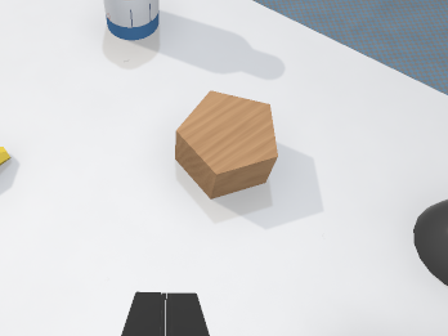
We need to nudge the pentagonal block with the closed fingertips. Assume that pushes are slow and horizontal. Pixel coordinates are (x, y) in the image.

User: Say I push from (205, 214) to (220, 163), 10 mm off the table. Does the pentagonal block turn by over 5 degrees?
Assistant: No.
